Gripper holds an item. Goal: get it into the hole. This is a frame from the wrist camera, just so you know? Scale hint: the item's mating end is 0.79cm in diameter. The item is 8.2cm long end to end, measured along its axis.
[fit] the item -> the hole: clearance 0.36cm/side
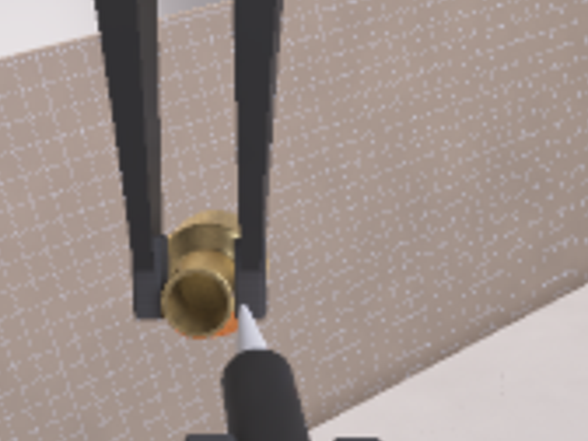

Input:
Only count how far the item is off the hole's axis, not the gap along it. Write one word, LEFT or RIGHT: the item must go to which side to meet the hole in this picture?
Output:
LEFT

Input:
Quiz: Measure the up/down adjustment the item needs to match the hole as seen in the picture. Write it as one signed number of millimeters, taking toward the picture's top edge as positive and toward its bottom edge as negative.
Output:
-10 mm

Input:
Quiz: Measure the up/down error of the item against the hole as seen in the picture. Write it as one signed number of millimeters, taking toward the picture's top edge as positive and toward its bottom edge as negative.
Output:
+10 mm

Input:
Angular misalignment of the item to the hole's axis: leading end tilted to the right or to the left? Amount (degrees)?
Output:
7° left

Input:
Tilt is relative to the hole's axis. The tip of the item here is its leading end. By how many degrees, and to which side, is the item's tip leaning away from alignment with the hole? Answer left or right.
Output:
7 degrees, left

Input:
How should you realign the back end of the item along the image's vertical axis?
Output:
Tilt it up

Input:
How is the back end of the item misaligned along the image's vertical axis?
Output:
Tilted down
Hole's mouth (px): (197, 303)
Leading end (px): (243, 308)
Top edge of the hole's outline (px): (196, 273)
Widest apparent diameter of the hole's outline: 61 px
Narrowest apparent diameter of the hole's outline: 59 px
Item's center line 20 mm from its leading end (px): (252, 357)
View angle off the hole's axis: 13°
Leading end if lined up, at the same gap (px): (170, 360)
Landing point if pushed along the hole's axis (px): (255, 262)
